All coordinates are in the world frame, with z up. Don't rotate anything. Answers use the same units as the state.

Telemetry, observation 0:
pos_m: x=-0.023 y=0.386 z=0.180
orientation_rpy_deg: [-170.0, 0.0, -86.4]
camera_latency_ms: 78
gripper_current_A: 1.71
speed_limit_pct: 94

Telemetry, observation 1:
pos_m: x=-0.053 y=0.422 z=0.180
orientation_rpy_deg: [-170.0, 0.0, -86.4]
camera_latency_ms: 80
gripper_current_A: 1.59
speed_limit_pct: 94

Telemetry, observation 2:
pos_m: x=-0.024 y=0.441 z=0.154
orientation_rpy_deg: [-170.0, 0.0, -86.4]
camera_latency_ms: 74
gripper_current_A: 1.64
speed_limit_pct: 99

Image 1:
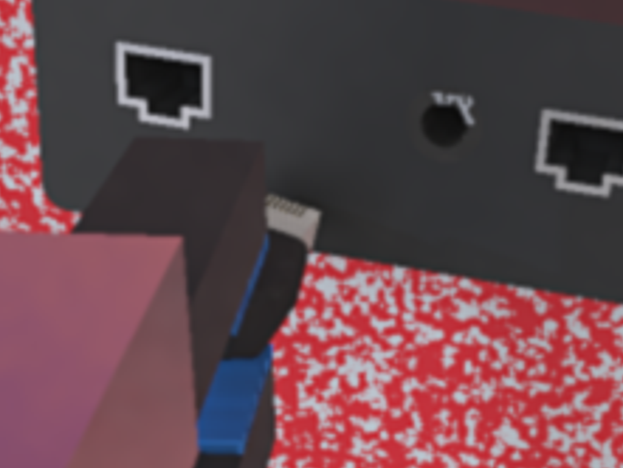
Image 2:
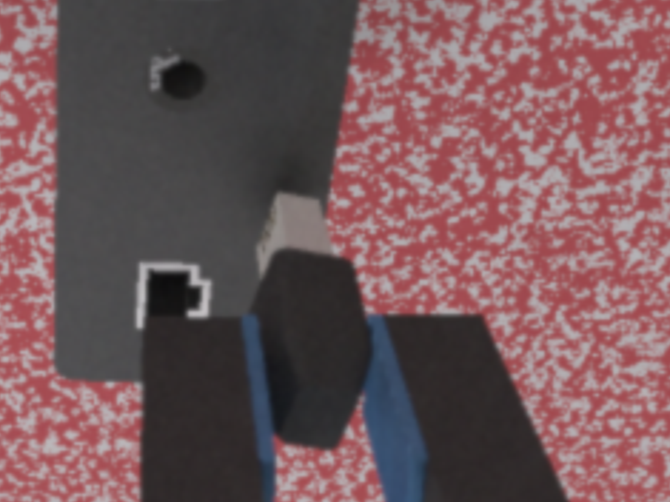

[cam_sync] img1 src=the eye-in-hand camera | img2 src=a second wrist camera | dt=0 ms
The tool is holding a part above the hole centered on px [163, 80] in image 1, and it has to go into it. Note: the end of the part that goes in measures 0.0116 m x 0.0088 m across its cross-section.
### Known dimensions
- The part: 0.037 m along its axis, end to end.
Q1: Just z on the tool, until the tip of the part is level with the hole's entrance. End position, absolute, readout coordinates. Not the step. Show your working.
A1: Now at x=-0.024 y=0.441 z=0.154
Move by x=0.000 y=0.000 z=-0.004
x: -0.024 + 0.000 = -0.024
y: 0.441 + 0.000 = 0.441
z: 0.154 - 0.004 = 0.150
Answer: x=-0.024 y=0.441 z=0.150
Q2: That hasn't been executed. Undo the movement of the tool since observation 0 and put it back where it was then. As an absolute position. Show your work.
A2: Now at x=-0.024 y=0.441 z=0.154
Move by x=0.001 y=-0.055 z=0.026
x: -0.024 + 0.001 = -0.023
y: 0.441 - 0.055 = 0.386
z: 0.154 + 0.026 = 0.180
Answer: x=-0.023 y=0.386 z=0.180
